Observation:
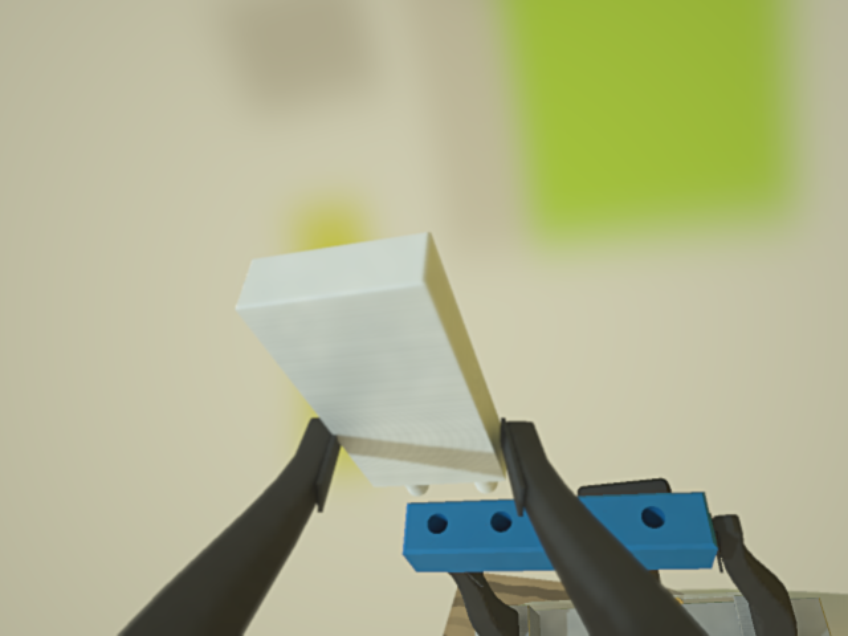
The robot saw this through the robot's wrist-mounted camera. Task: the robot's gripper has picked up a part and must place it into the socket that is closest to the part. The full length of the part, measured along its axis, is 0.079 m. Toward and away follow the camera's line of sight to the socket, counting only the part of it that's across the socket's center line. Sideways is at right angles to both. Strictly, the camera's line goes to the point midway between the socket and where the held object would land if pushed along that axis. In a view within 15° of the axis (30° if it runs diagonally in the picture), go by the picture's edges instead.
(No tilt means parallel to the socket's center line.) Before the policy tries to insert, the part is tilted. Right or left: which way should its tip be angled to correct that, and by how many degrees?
Left, 2 degrees
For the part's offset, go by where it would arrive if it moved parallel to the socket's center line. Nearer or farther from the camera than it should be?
farther
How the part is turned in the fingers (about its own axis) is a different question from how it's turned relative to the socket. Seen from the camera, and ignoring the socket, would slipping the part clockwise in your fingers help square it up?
No
